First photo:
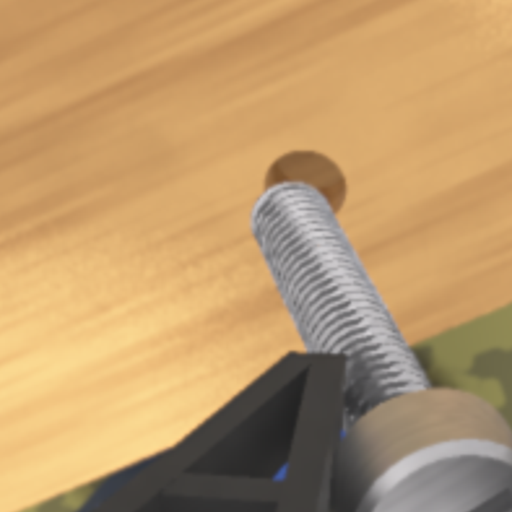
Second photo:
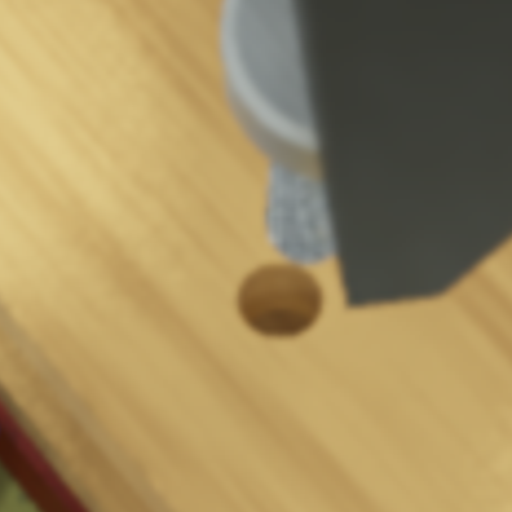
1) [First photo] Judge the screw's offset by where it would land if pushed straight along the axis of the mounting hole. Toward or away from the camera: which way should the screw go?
Away from the camera
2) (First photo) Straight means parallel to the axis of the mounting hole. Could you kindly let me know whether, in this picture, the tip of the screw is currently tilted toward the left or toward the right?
The tip is tilted toward the left.
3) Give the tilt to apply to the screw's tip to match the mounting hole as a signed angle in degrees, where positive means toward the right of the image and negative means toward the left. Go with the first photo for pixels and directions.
+19°
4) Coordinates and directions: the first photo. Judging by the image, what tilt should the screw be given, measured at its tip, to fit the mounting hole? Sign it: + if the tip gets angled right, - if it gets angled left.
19°
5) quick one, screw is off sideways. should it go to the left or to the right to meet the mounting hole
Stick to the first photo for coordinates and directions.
to the right
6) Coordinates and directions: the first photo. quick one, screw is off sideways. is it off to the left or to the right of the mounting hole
to the left
